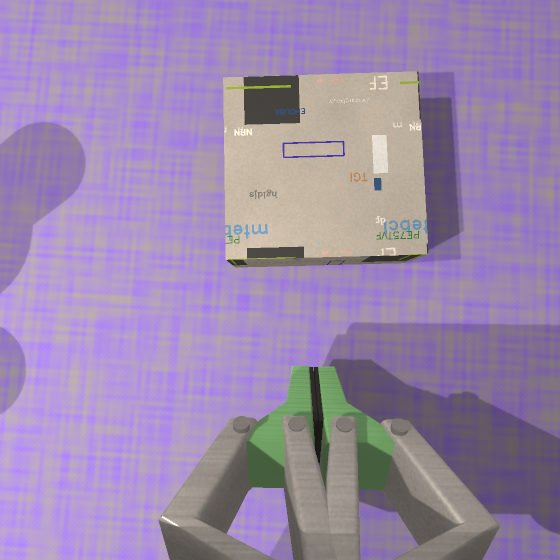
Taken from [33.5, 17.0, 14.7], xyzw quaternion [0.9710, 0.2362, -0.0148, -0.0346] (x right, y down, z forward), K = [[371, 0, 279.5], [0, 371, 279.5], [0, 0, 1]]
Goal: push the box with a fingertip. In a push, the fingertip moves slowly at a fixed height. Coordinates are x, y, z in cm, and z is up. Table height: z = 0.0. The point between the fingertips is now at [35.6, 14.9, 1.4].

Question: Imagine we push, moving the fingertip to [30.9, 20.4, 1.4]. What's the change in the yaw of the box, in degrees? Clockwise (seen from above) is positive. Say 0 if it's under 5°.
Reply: 26

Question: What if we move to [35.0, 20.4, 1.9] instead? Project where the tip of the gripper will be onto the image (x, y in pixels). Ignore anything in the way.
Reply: [369, 239]
